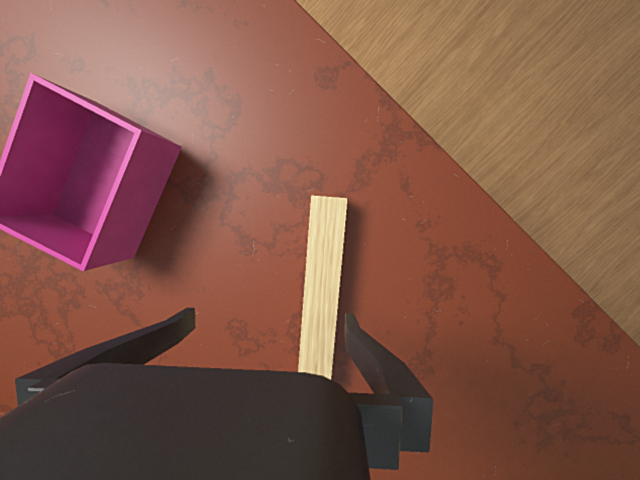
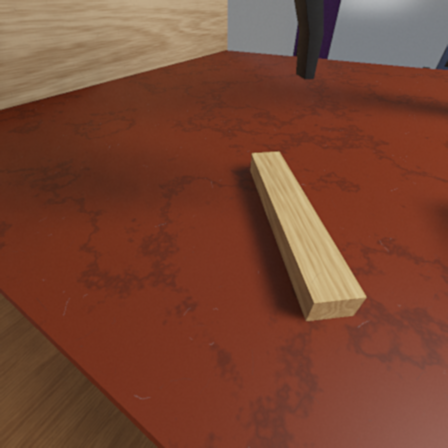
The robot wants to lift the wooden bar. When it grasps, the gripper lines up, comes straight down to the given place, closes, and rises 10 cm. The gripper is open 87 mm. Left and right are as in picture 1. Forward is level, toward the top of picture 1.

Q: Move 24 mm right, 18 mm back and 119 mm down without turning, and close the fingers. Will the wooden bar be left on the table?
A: No

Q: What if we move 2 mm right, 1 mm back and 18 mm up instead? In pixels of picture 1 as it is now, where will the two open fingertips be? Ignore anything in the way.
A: (181, 334) and (349, 341)

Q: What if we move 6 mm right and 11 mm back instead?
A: (206, 335) and (355, 342)
